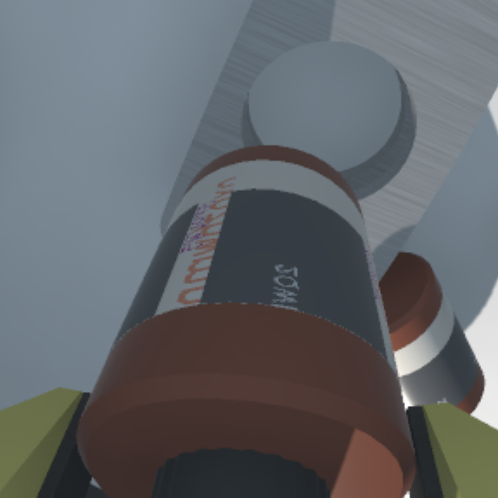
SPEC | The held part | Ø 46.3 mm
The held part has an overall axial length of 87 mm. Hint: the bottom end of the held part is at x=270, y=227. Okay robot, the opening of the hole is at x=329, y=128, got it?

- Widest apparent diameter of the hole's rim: 176 px
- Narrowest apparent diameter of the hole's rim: 163 px
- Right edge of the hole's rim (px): x=416, y=125
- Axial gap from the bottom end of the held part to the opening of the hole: 31.9 mm
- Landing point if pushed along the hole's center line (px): x=275, y=172
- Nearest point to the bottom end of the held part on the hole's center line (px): x=337, y=175
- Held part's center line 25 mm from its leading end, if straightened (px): x=265, y=290
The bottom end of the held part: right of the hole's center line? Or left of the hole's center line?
Left
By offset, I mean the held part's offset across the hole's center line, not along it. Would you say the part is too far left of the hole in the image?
Yes
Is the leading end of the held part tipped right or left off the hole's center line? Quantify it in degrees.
1° right
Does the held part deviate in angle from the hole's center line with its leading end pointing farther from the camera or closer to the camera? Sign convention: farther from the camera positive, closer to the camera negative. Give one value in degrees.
2
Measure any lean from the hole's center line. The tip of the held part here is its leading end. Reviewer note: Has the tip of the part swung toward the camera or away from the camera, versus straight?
The tip has swung 2° away from the camera.
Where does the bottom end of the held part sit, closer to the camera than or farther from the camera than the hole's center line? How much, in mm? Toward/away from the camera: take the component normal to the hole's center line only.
14.2 mm farther
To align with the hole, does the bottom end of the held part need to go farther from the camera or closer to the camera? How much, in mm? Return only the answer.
14.2 mm closer
